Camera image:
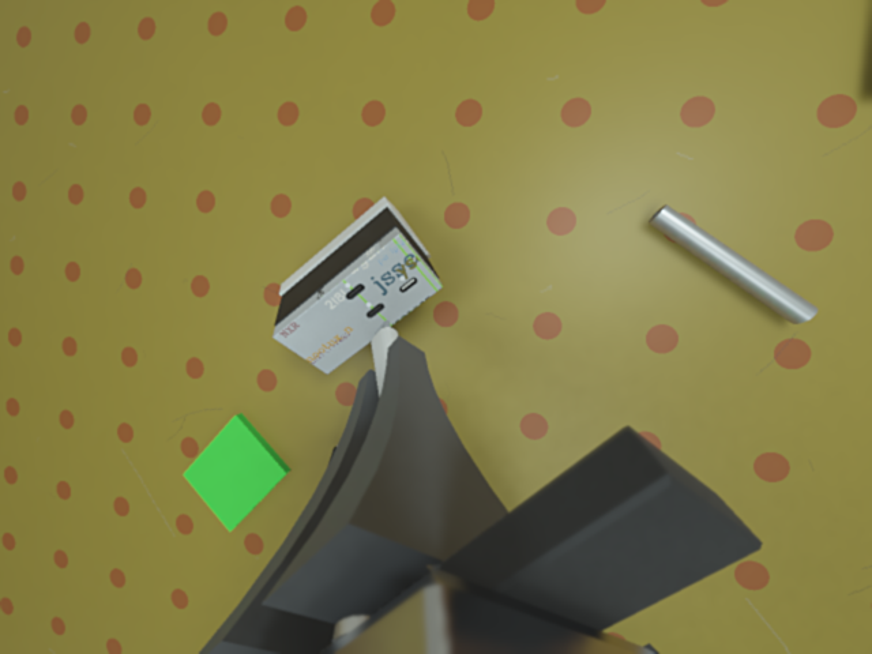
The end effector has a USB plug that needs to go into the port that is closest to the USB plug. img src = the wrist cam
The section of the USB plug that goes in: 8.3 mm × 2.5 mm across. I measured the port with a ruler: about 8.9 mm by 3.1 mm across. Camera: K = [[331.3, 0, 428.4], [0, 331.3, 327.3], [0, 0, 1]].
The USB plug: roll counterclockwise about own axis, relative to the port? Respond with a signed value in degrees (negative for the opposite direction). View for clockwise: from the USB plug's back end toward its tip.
+13.8
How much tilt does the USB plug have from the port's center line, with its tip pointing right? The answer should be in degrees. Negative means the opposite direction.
0.0
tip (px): [382, 327]
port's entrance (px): [375, 310]
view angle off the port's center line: 32.1 degrees
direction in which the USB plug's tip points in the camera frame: [-0.23, -0.56, 0.79]
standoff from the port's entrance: 14.9 mm
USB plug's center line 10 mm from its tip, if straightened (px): [385, 342]
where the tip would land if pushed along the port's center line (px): [378, 308]
